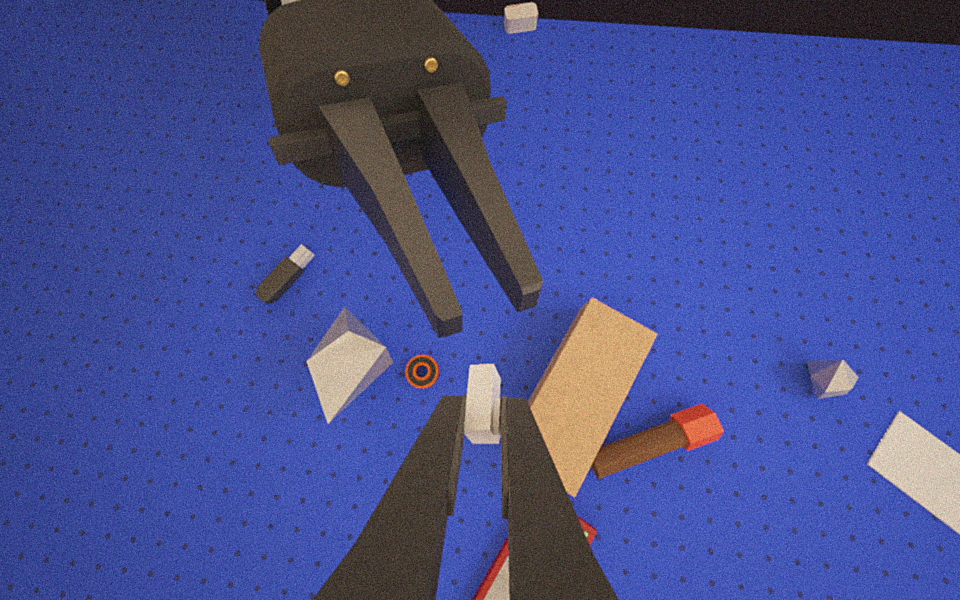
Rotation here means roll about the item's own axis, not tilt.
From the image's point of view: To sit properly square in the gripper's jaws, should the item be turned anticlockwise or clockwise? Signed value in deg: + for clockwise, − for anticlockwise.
14

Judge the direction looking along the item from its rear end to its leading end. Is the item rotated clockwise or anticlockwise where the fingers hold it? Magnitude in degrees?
anticlockwise, 14°

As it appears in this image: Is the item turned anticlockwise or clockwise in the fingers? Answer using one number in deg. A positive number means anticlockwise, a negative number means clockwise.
14
